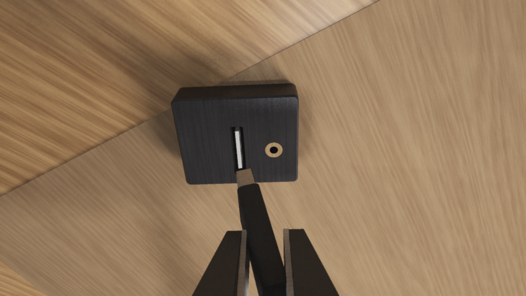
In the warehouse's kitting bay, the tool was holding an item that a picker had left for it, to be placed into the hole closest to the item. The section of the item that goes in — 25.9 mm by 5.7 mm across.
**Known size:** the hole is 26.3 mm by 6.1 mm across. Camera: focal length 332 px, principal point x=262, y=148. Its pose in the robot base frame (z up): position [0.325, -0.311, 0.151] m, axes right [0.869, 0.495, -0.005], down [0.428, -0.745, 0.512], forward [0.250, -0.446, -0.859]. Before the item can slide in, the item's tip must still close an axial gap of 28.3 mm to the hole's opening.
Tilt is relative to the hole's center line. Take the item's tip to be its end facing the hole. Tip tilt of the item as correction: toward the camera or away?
As correction, the tip should be tilted 18° away from the camera.

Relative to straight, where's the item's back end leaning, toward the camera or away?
It's leaning away from the camera.

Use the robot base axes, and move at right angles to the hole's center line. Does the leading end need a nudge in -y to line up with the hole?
Yes

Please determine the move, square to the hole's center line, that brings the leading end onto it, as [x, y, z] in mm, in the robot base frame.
[-3.9, -2.0, 0.0]

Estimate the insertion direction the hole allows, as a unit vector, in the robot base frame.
[0.00, 0.00, -1.00]

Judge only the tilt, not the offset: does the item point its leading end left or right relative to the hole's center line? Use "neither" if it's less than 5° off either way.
Left

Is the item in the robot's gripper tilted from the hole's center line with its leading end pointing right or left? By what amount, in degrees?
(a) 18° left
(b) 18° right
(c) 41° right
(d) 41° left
a
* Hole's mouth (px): x=238, y=151
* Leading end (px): x=244, y=187
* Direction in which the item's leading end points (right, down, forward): [-0.26, -0.75, 0.61]
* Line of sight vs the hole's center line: 32°
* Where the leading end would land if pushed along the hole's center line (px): x=247, y=151
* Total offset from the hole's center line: 4.4 mm
